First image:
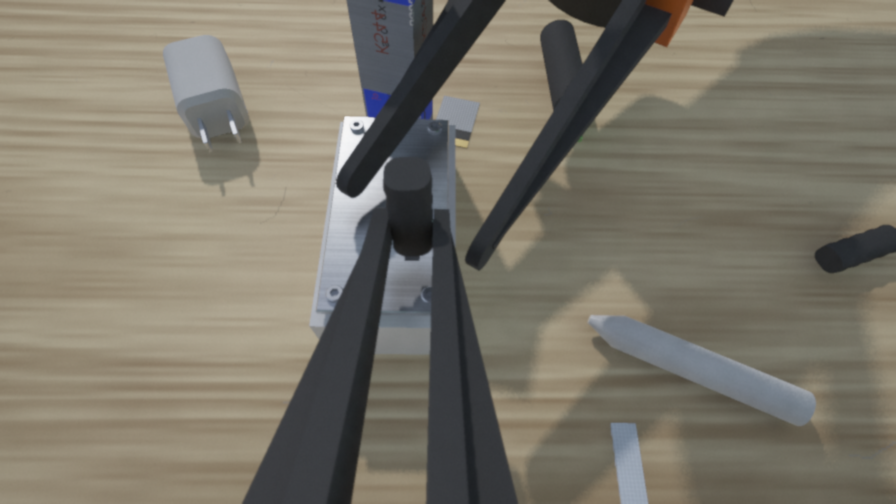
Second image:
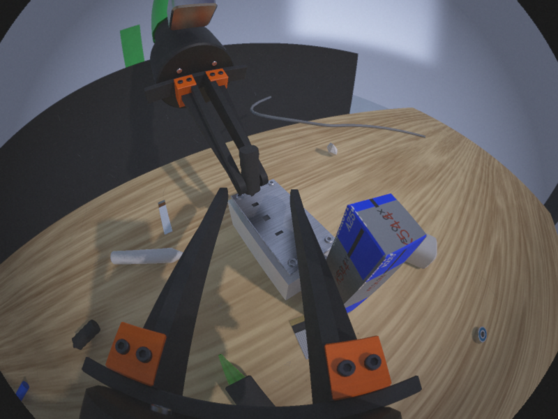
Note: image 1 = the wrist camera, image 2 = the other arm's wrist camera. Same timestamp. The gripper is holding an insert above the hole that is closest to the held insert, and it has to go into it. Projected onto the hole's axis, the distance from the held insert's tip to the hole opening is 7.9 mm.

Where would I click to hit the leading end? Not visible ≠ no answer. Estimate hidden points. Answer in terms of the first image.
[414, 250]
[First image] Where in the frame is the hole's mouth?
[412, 256]
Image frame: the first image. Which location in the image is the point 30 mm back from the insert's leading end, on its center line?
[408, 194]
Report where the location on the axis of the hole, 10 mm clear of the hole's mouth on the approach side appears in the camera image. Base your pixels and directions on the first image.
[411, 241]
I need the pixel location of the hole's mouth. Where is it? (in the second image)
[255, 204]
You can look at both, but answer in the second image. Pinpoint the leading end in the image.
[252, 195]
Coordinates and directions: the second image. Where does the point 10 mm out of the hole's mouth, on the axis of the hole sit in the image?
[254, 194]
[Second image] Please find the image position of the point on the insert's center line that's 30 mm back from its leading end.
[249, 160]
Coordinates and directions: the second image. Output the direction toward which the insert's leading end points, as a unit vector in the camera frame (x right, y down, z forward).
[-0.01, 0.70, 0.71]
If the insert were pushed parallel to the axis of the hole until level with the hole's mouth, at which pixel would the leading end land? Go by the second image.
[252, 203]
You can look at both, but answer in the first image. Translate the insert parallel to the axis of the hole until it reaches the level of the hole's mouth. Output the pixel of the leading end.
[414, 261]
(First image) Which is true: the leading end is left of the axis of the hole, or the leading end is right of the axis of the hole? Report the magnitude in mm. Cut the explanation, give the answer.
Right, 0.7 mm
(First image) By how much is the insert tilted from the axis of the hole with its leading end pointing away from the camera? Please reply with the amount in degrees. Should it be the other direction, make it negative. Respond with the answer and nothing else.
-1
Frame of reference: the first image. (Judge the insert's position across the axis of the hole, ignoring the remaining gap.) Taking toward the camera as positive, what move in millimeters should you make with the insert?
-2.1 mm
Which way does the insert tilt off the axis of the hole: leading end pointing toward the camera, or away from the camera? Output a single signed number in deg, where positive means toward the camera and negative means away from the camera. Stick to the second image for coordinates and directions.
0
